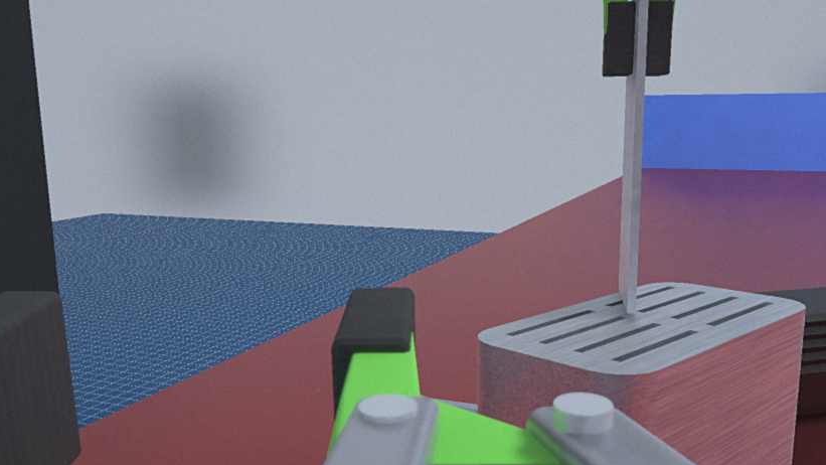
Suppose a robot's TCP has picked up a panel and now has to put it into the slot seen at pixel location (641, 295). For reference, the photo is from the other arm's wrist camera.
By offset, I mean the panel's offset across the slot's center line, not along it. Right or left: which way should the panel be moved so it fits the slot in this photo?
right

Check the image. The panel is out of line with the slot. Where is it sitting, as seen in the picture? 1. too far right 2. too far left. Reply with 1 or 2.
2

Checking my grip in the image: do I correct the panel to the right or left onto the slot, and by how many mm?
Right, 5 mm

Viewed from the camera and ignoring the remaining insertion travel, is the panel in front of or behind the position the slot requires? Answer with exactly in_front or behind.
in_front

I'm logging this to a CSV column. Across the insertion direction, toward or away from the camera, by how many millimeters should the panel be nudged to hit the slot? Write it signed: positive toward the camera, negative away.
-10

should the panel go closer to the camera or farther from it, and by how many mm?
farther from the camera, 10 mm
